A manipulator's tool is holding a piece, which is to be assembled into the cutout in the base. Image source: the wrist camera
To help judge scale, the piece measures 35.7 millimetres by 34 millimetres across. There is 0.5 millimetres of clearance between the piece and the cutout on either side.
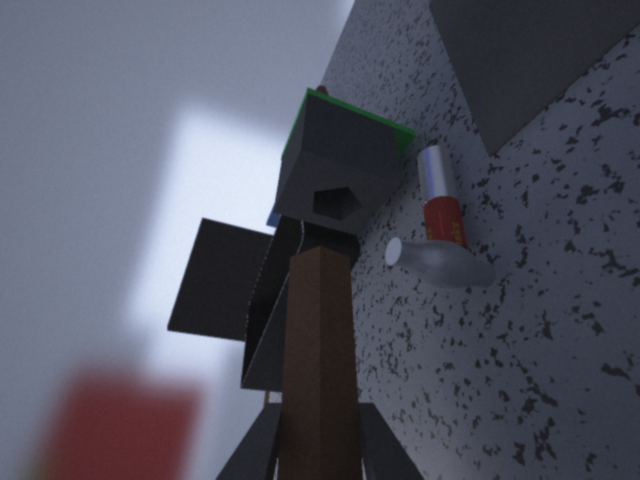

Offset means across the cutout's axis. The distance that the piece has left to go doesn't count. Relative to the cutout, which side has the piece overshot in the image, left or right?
Left

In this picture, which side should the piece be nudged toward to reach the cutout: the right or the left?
It should be nudged toward the right.

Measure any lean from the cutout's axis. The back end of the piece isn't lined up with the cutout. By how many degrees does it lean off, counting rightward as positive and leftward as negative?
+3°

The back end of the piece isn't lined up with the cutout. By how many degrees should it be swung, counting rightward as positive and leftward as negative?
-3°

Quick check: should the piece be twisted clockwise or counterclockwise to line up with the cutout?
clockwise

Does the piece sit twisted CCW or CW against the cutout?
It sits twisted 22° CCW.

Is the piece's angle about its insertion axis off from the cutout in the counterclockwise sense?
Yes.
